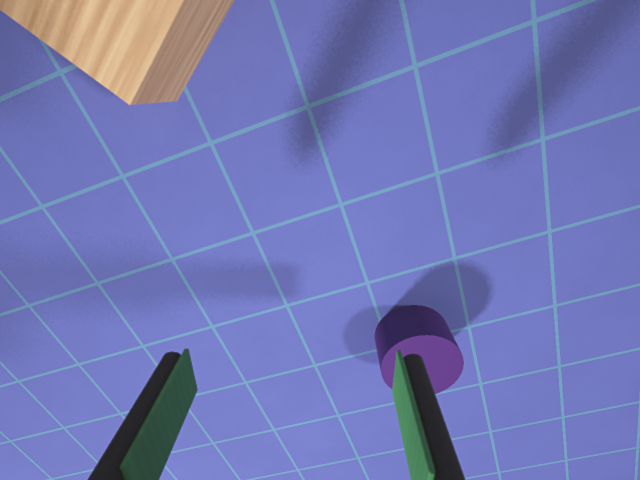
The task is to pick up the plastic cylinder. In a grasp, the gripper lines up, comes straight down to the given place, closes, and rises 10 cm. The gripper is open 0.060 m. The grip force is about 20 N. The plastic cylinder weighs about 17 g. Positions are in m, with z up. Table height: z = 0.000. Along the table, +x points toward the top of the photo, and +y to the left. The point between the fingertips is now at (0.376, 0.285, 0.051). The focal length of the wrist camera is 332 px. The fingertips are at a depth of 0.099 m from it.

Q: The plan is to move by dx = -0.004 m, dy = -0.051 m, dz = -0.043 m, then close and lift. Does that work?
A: No.

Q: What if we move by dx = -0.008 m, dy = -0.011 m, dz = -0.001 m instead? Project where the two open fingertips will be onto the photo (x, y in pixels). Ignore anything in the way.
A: (233, 387) and (427, 389)

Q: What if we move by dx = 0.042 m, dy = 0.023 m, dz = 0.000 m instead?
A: (77, 242) and (318, 243)

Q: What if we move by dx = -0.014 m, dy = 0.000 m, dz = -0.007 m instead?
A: (207, 383) and (386, 385)

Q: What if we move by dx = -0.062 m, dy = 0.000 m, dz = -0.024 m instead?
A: (235, 432) and (371, 434)
